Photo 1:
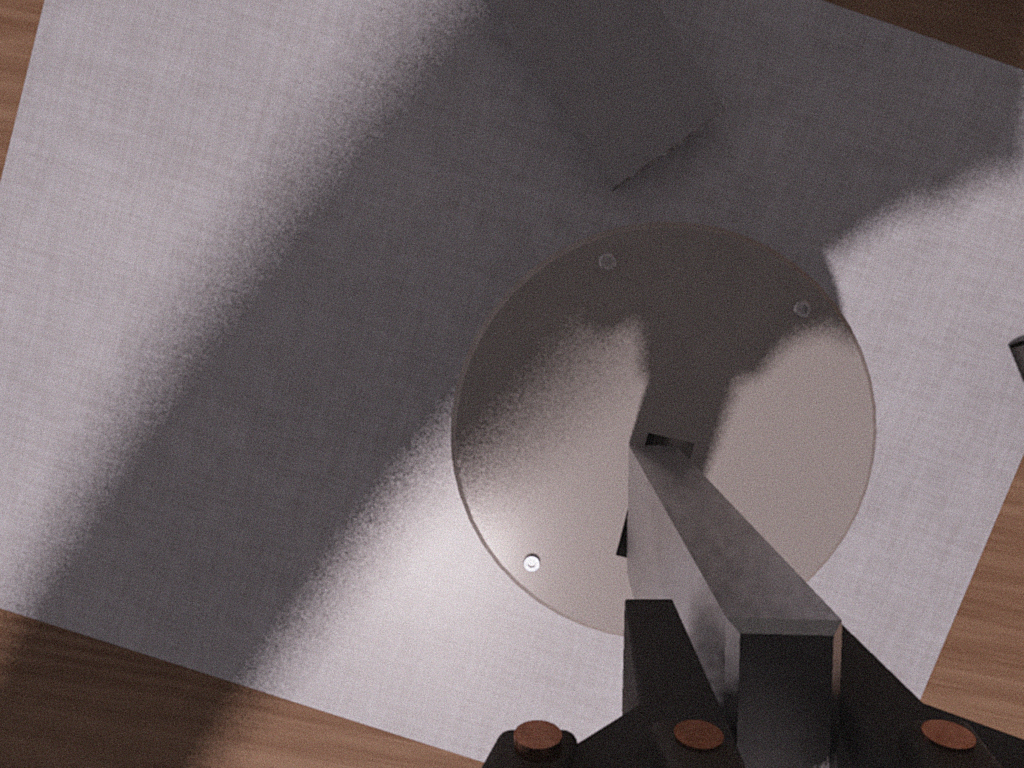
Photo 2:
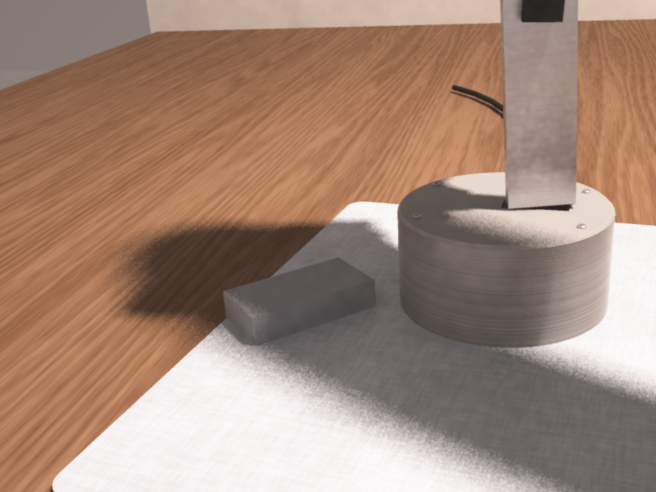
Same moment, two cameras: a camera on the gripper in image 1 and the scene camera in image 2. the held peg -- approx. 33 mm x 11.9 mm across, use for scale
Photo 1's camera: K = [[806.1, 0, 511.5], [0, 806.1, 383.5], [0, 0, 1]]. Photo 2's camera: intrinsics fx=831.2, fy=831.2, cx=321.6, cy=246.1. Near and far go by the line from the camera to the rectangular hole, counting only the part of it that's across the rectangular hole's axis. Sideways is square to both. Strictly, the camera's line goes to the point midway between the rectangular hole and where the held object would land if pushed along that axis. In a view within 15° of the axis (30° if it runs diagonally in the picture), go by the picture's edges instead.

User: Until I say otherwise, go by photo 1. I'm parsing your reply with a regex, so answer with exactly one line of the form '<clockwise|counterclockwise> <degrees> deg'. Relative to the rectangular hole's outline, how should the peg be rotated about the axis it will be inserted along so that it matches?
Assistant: clockwise 13 deg
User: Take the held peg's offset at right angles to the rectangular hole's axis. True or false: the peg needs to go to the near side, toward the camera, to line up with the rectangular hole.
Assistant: True
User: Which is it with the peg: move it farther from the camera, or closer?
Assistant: Move it closer to the camera, 1.2 mm.
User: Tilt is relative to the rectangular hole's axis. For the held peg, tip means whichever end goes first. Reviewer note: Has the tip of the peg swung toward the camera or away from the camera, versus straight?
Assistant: The tip has swung 4° away from the camera.
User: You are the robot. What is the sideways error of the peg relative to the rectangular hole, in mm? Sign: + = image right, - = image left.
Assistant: -1.9 mm
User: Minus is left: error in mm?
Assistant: -1.9 mm
